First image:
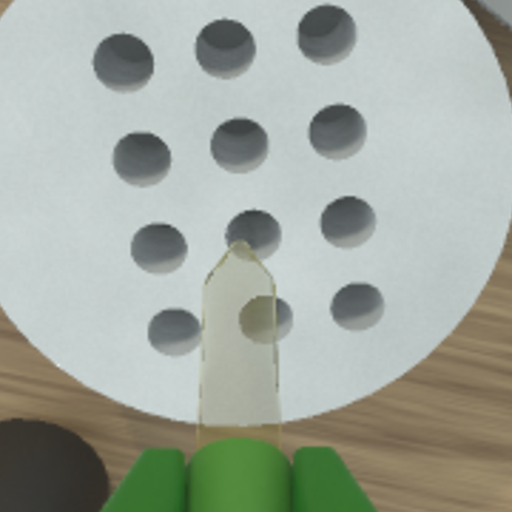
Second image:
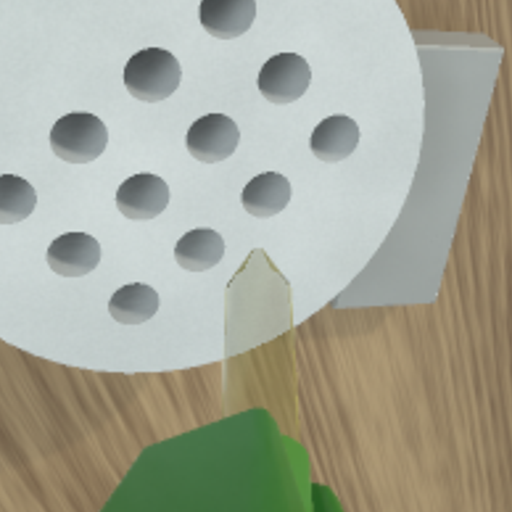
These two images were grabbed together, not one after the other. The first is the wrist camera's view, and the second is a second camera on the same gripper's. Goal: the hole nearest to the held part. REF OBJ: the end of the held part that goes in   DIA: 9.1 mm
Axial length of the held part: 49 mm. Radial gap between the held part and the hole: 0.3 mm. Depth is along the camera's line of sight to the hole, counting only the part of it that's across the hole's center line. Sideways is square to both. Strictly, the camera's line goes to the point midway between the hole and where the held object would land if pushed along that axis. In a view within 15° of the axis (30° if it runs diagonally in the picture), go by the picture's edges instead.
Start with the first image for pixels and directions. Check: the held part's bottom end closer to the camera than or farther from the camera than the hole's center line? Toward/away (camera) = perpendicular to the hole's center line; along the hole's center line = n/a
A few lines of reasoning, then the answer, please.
The first image: tip at (239, 246), hole at (239, 146)
The second image: tip at (257, 253), hole at (212, 138)
Let g be the gap along the axis, d the offset away from the first image's camera, and s the offset to the right in the first image
s ≈ -0.6 mm
In the first image it looks 13.3 mm out along the axis: 0.31 g + 0.95 d + 0.01 s = 13.3
In the second image it looks 17.6 mm out along the axis: 0.49 g + 0.12 d + 0.87 s = 17.6
Solving: g = 36.5 mm, d = 2.1 mm
Answer: Farther

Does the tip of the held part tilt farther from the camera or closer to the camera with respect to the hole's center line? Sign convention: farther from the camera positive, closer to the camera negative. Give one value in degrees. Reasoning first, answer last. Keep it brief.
Tip at (239, 246)
30 mm back along its center line: (239, 425)
If it were straight, that would be at (243, 362)
The difference has a component of 69.0 px farther from the camera
At about 8.07 px/mm, that's 69.0 / 8.07 = 8.6 mm
Its back end leans asin(8.6 / 30) = 17° that way, so its tip points closer to the camera
Answer: -17
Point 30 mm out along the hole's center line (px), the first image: (242, 213)
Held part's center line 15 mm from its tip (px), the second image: (258, 328)
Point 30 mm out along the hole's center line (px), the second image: (258, 224)
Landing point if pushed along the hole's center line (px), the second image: (201, 142)
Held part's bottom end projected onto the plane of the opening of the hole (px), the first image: (236, 157)
